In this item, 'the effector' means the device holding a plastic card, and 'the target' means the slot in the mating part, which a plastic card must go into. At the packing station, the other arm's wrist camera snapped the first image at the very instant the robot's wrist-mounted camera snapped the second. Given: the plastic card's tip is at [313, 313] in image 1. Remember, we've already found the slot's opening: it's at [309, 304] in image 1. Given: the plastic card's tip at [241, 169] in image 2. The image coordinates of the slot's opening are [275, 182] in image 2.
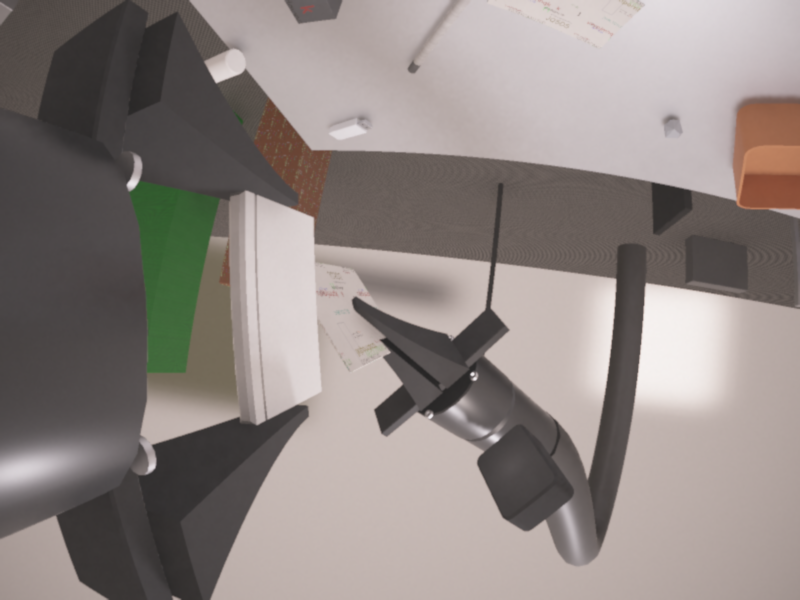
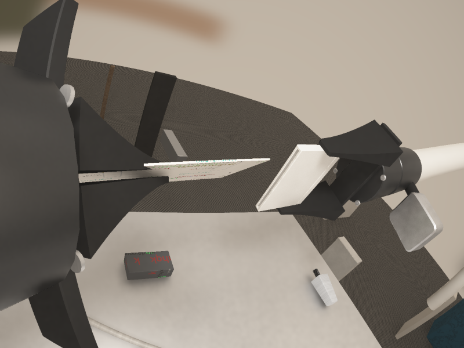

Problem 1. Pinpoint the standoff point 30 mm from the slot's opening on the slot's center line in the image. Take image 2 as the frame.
[231, 186]
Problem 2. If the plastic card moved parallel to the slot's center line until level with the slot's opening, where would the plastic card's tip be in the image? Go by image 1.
[287, 315]
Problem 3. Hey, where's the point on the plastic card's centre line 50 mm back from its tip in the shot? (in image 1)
[356, 309]
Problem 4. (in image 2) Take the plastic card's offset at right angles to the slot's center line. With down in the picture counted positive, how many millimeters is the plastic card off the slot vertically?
-9 mm
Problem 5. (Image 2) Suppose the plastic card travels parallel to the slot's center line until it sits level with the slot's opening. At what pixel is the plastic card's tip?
[271, 167]
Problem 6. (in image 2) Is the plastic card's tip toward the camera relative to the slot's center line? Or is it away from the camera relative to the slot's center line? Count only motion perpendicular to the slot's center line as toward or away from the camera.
away
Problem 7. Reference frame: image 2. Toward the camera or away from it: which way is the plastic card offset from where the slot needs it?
Away
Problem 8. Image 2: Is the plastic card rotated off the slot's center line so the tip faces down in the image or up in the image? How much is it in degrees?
0°
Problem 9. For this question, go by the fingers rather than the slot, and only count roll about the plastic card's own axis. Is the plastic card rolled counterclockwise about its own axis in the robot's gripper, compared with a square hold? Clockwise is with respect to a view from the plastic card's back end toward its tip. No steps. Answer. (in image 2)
yes
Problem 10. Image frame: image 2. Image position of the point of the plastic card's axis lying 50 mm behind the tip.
[153, 175]
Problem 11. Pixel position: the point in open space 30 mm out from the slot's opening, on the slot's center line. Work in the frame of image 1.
[342, 303]
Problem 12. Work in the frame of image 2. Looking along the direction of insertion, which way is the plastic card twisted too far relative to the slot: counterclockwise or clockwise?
clockwise
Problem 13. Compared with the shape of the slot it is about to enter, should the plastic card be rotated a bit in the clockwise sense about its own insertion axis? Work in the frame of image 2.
No
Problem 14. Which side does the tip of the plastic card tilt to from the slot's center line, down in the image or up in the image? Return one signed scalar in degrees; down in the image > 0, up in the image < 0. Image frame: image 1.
0
